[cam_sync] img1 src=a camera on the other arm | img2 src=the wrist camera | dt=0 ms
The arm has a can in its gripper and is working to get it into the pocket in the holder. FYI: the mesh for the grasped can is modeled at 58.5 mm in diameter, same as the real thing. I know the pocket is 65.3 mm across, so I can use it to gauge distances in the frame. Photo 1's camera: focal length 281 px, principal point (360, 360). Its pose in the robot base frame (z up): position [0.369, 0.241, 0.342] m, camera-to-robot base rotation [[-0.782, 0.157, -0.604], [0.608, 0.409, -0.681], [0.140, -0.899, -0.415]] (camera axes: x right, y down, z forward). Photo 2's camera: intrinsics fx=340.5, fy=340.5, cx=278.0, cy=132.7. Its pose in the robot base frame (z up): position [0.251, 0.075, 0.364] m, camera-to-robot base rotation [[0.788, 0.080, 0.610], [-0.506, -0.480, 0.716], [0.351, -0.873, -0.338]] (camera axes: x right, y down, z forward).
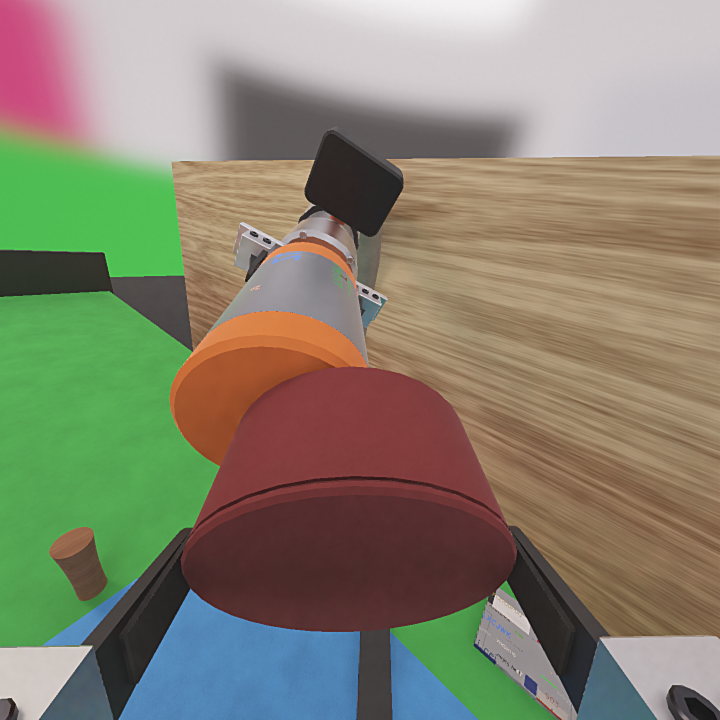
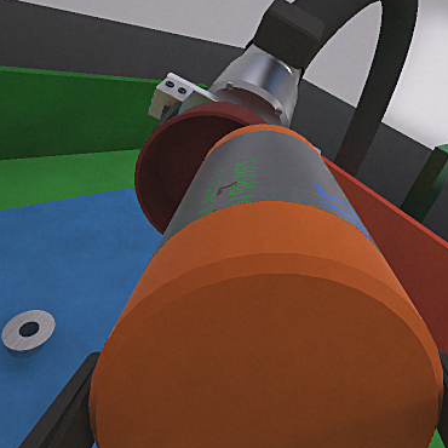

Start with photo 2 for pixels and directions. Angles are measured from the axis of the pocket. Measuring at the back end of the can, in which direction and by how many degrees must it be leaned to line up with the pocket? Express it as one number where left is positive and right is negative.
+2.1°
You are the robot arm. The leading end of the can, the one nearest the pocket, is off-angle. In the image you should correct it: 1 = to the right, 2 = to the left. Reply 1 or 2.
1
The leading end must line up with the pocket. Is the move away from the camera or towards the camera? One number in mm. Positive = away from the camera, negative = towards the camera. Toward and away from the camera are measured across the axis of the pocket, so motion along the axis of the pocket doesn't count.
7.1
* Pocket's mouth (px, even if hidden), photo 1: (351, 457)
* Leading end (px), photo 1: (276, 425)
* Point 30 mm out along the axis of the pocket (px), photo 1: (350, 394)
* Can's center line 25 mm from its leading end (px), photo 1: (288, 373)
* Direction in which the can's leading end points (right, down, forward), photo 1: [0.07, 0.57, -0.82]
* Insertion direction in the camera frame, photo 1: [0.03, 0.55, -0.83]
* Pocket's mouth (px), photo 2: (209, 185)
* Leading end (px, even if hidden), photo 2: (263, 186)
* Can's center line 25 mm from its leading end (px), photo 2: (264, 210)
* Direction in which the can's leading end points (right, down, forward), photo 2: [-0.06, -0.22, 0.97]
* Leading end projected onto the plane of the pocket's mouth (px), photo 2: (263, 184)
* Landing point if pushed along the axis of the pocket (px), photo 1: (274, 431)
